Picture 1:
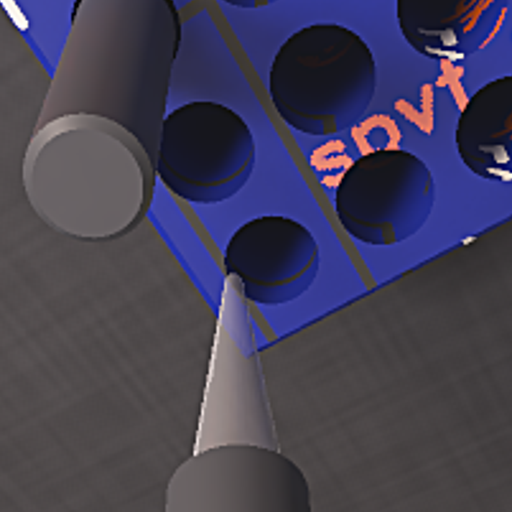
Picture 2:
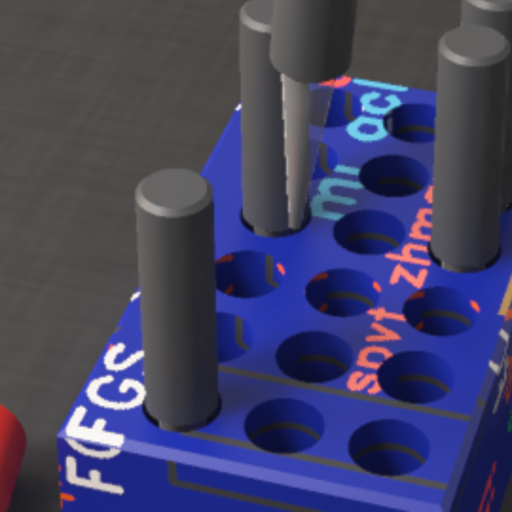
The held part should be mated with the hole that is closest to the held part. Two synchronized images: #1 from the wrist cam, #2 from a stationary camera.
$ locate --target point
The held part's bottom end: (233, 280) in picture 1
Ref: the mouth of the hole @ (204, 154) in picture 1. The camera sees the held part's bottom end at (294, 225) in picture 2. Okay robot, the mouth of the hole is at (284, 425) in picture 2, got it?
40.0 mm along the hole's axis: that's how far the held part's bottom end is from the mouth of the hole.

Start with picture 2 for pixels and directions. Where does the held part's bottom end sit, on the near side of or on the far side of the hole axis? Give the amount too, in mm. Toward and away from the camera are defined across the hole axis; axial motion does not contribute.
Far side, 4.5 mm

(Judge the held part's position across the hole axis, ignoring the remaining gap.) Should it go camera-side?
Yes.

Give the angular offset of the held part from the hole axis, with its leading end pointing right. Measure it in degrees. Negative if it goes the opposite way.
-4

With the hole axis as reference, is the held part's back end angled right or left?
Right

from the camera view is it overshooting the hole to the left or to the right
to the right

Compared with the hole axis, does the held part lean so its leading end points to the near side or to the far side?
Far side

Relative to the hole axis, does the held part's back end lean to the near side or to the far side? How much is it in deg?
Near side, 3°
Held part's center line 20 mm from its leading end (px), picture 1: (235, 395)
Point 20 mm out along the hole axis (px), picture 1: (199, 218)
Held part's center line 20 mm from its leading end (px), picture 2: (303, 130)
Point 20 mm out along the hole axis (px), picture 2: (284, 336)
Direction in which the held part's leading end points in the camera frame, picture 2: [-0.07, 0.79, 0.60]
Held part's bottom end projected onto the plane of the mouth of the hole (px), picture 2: (294, 407)
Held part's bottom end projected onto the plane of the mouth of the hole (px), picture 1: (235, 138)

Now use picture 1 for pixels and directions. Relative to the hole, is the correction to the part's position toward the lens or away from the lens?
Away from the lens

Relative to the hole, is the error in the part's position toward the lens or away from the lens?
Toward the lens

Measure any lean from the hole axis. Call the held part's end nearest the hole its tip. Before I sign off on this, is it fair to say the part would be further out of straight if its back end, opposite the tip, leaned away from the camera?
Yes

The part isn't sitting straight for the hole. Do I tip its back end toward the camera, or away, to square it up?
Toward
